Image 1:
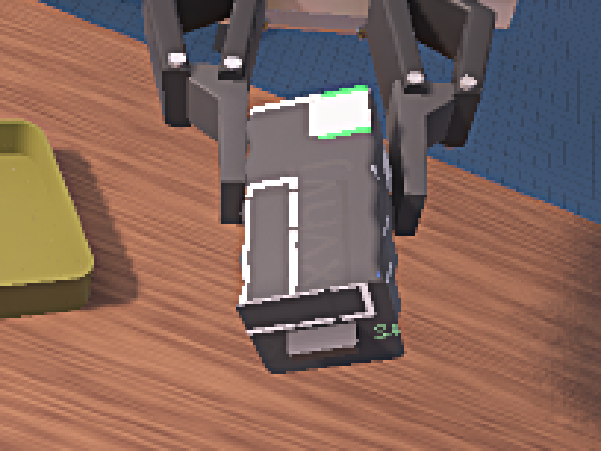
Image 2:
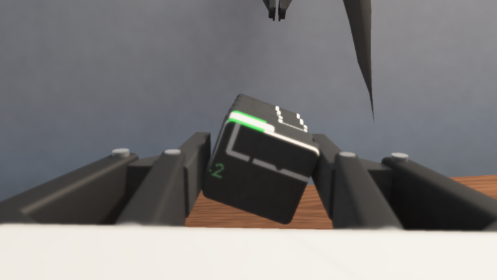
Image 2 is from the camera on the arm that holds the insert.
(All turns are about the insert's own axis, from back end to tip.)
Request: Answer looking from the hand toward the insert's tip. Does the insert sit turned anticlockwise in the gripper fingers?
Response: no
